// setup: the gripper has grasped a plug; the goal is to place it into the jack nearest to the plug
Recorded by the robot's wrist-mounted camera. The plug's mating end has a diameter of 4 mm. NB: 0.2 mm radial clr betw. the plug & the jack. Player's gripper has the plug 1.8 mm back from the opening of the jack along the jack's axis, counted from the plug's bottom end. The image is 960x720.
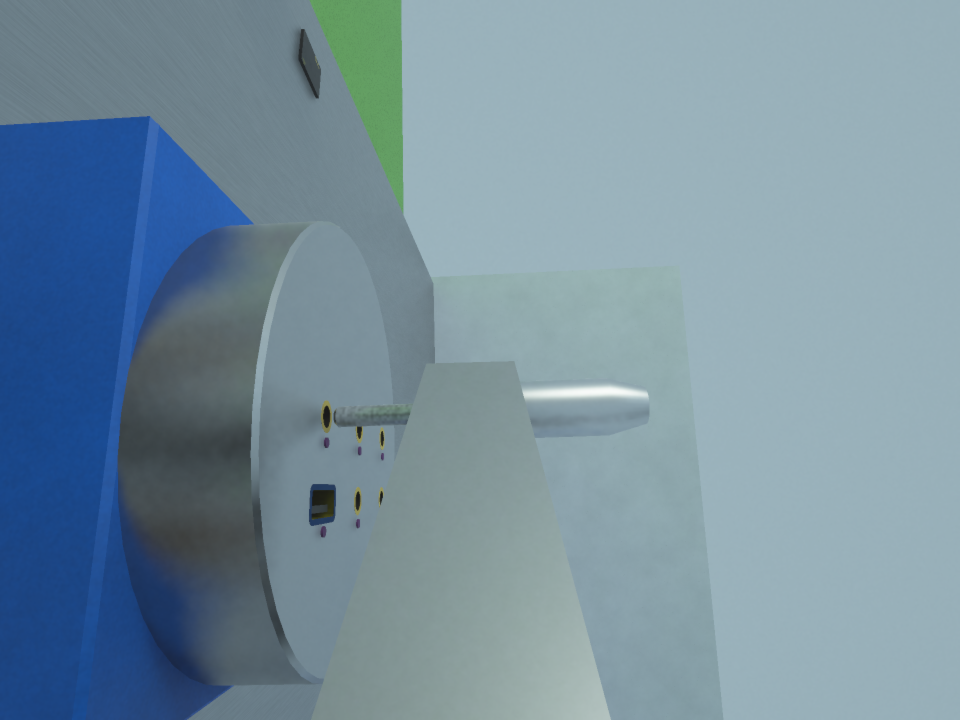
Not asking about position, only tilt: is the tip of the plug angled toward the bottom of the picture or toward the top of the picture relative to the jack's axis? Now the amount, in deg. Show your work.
Tip at (335, 417)
50 mm back along its center line: (597, 406)
If it were straight, that would be at (596, 407)
The difference has a component of 0.6 px toward the top of the picture
At about 5.32 px/mm, that's 0.6 / 5.32 = 0.1 mm
Its tail end leans asin(0.1 / 50) = 0° that way
Final answer: 0°

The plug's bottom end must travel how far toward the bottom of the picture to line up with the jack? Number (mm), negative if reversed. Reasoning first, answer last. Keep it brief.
Tip at (335, 417), jack at (326, 416)
Gap along the axis ≈ 1.8 mm
Pushed straight in, it lands at (326, 417)
Its miss has a component of 0.6 px toward the bottom of the picture
Scale that way ≈ 5.21 px/mm
Offset = 0.6 / 5.21 = 0.1 mm
Final answer: -0.1
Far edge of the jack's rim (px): (330, 416)
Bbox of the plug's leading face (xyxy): [333, 409, 337, 424]
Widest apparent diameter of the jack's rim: 23 px
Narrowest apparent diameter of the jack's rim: 7 px
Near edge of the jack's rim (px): (322, 416)
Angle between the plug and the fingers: 90°
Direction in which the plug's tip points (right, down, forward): [-1.00, 0.04, 0.04]
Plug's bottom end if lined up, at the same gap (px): (335, 416)
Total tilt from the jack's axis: 0°
